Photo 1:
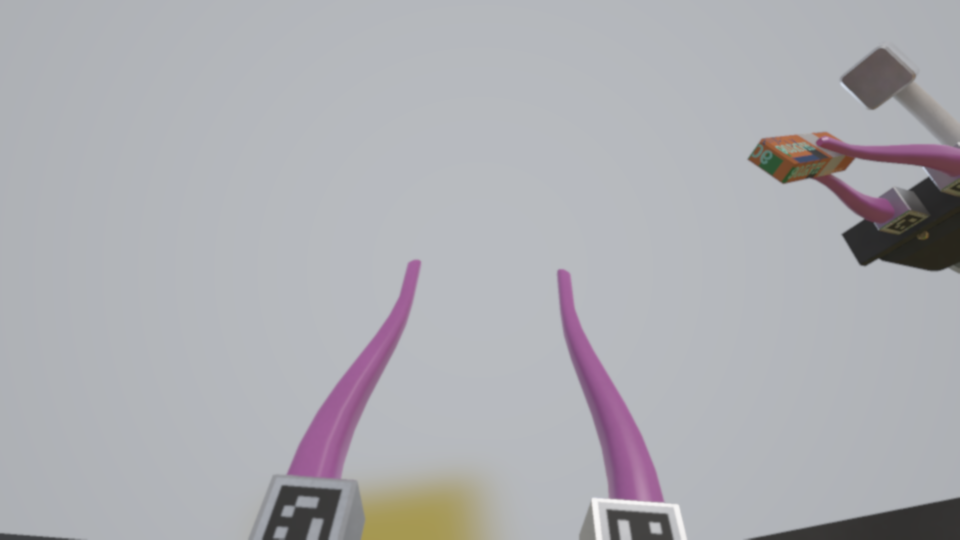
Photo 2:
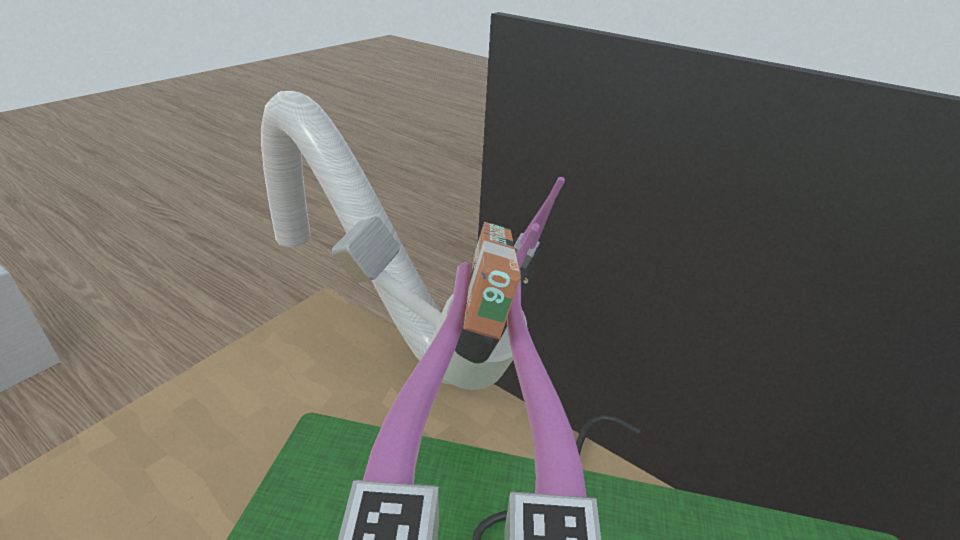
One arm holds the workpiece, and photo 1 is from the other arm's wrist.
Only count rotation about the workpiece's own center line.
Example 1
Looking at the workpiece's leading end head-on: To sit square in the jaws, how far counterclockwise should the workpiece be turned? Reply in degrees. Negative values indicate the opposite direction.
-13.6
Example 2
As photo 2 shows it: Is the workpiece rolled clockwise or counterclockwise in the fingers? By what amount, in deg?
clockwise, 13.6 deg
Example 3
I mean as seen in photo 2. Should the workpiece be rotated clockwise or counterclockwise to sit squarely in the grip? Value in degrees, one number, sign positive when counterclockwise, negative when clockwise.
13.6
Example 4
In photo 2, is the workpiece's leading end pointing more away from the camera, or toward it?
away
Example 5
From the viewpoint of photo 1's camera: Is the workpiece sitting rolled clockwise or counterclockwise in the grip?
counterclockwise
